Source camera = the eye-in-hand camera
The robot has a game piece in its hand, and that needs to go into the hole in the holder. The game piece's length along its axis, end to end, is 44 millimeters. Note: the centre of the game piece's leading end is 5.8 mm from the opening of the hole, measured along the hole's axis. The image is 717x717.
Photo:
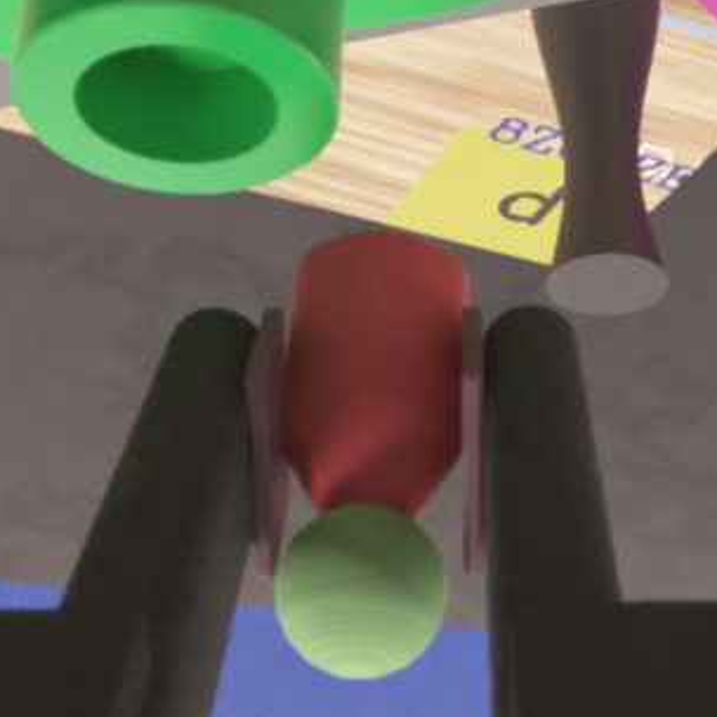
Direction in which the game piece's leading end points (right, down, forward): [0.02, -0.85, 0.53]

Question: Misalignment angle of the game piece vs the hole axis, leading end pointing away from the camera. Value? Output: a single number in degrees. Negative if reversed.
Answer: 3.4

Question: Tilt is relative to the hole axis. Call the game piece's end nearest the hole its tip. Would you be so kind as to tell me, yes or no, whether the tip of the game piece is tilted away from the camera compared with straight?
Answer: Yes
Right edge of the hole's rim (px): (279, 114)
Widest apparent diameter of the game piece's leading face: 164 px
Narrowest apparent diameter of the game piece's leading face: 91 px

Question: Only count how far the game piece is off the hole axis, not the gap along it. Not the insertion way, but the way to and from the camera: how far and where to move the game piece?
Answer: 20.0 mm closer to the camera

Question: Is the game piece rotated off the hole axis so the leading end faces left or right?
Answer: Right

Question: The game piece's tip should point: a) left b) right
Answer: a
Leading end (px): (381, 278)
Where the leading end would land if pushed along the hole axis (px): (383, 231)
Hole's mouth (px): (177, 107)
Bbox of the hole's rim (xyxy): [73, 45, 279, 163]
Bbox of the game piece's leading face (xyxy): [299, 231, 463, 321]

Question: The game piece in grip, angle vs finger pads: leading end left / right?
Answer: Right
